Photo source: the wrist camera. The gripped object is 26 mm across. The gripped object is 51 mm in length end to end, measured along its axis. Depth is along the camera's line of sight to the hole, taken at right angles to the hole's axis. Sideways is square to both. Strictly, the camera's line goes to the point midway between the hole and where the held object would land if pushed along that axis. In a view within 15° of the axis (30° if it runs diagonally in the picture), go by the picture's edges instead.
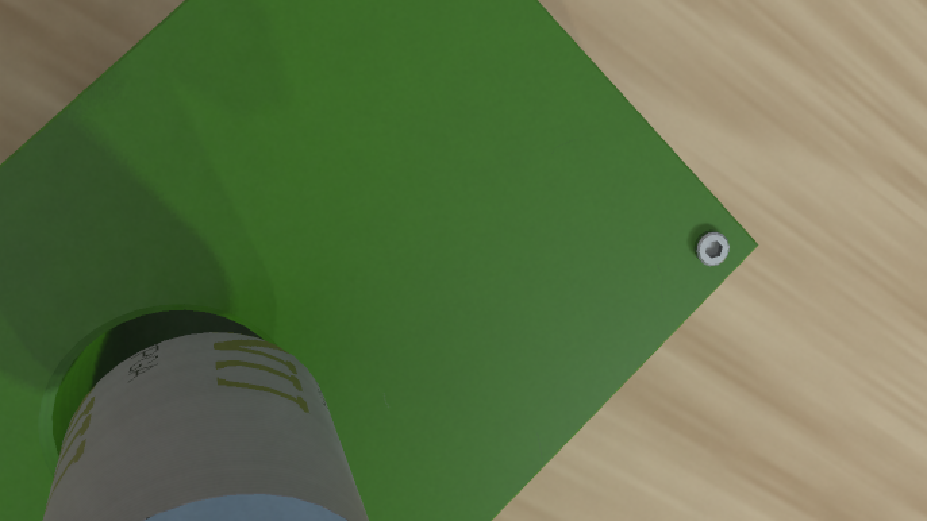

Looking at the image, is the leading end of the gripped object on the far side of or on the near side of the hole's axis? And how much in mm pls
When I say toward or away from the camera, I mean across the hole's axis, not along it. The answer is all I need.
4.9 mm to the near side
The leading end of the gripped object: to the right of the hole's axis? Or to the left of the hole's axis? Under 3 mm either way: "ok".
right
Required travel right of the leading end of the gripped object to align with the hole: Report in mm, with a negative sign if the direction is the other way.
-3.9
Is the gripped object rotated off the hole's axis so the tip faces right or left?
left
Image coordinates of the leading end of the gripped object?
(203, 446)
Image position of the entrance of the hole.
(175, 419)
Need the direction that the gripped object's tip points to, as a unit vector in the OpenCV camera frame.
[-0.45, -0.16, 0.88]
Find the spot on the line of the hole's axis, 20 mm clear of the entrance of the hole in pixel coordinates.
(133, 504)
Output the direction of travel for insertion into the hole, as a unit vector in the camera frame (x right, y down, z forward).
[-0.28, -0.13, 0.95]
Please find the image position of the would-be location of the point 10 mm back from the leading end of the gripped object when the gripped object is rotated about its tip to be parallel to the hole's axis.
(184, 493)
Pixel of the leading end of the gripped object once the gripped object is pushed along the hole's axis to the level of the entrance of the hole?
(224, 392)
